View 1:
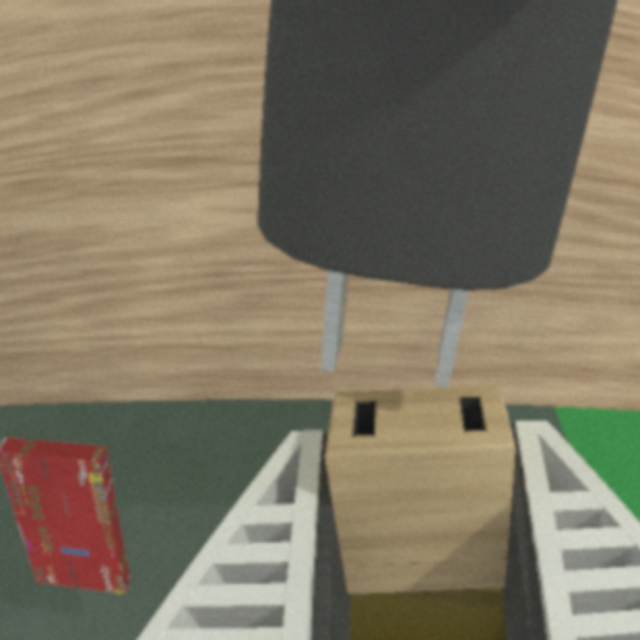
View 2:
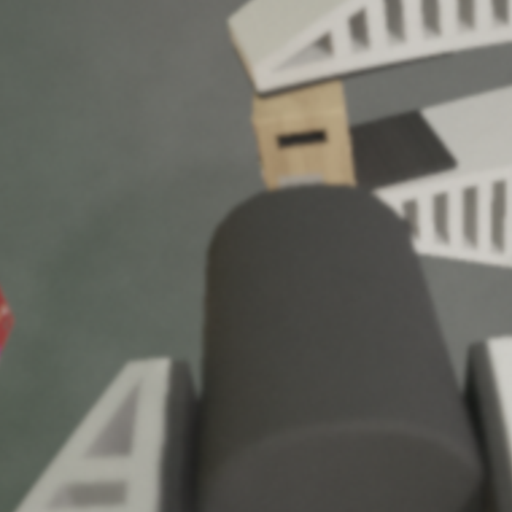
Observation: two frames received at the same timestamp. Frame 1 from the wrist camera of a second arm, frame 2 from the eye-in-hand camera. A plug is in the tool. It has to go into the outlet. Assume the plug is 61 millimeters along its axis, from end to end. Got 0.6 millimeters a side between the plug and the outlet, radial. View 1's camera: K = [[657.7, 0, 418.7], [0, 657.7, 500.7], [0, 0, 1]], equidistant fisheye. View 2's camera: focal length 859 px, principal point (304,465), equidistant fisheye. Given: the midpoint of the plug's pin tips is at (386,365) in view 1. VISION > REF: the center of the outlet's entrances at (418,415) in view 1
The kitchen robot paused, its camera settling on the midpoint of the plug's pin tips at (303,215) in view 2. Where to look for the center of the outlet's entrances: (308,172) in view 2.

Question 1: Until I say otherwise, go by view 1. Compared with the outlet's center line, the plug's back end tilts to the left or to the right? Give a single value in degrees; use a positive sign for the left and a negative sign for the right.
-10
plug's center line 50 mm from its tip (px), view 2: (334,454)
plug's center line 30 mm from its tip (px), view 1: (425,104)
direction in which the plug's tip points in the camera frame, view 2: [-0.06, -0.72, 0.69]
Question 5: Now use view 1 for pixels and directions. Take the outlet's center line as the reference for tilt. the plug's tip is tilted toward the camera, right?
no
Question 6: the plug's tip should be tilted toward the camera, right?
yes
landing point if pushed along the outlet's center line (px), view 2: (302,190)
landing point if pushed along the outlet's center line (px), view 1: (390,410)
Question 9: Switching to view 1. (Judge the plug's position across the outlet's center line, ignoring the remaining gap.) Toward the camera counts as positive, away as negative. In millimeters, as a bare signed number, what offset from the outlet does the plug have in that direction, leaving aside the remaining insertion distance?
-1
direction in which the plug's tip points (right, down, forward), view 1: [-0.14, 0.70, 0.69]
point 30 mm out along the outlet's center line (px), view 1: (407,160)
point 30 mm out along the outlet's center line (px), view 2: (315,315)
